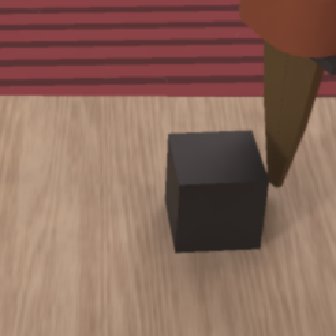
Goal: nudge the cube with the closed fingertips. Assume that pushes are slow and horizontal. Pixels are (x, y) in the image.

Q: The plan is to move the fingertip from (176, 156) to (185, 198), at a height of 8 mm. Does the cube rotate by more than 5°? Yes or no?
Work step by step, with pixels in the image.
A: In the image, it goes mostly down.
The center of mass is at (213, 191). Projected to the push's height, it's at (211, 214).
The push's line passes left of the center of mass.
Pushing down, left of the center of mass, turns it counterclockwise.
Answer: Yes
